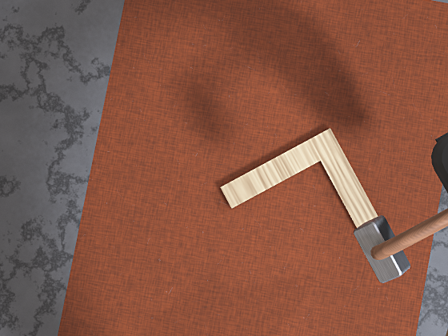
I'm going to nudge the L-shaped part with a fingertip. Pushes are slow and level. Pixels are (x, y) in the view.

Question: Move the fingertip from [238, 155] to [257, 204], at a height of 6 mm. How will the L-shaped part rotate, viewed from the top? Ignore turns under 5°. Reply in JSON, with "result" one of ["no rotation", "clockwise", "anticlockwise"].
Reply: {"result": "anticlockwise"}
